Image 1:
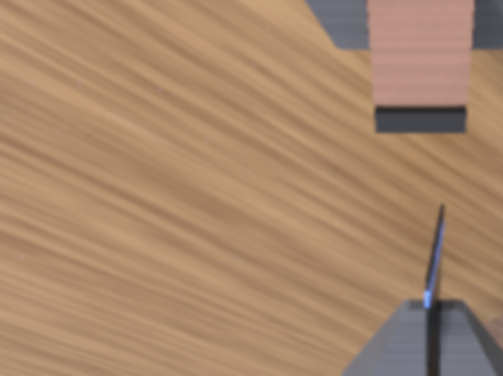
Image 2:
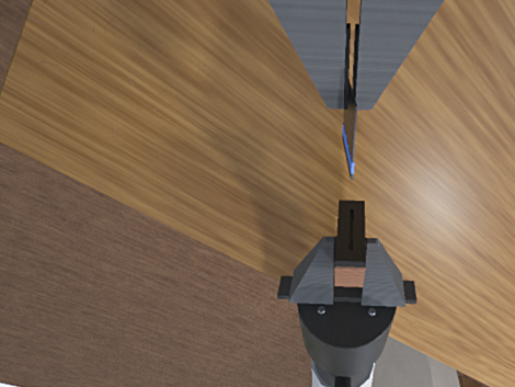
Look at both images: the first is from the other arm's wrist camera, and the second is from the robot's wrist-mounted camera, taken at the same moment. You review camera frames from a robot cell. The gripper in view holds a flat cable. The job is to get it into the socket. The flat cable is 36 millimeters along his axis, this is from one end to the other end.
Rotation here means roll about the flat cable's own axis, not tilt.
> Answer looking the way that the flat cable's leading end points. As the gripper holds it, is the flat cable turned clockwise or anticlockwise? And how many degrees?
Anticlockwise, 10 degrees
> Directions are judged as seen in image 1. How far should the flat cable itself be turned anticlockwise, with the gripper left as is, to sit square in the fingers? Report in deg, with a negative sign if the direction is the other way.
10
